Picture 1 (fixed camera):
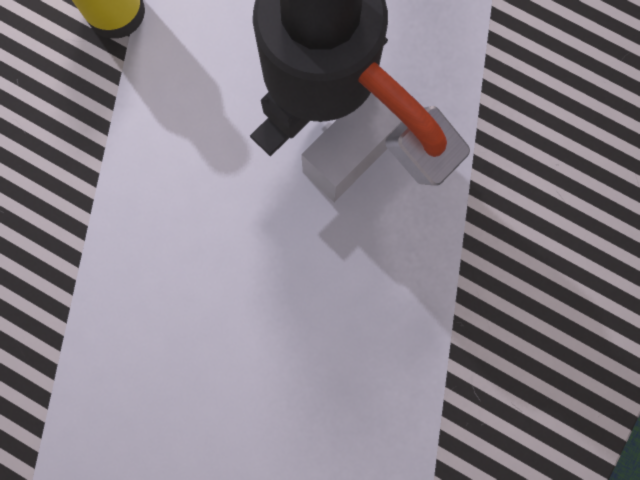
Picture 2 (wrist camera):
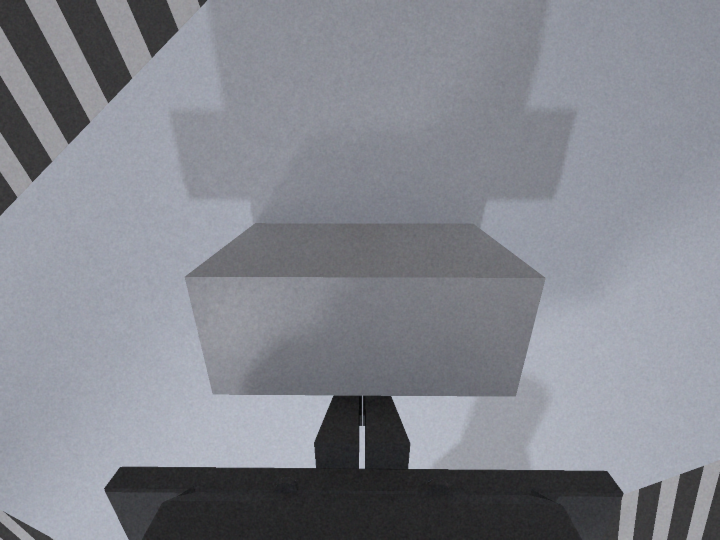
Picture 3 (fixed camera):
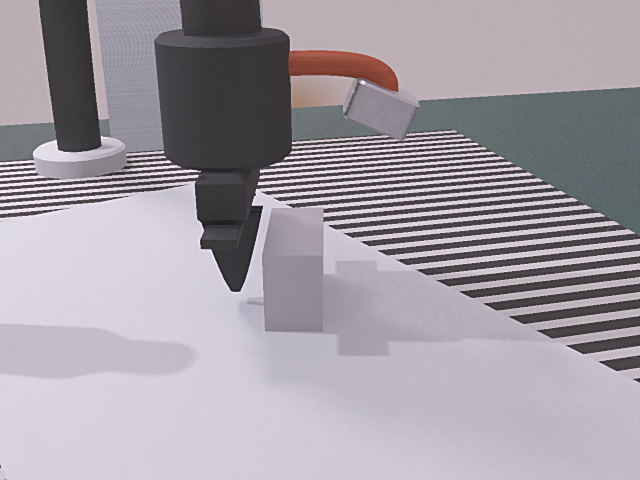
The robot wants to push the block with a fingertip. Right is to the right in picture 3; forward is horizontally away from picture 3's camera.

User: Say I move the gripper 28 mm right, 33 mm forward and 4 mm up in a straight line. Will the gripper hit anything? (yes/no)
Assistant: yes
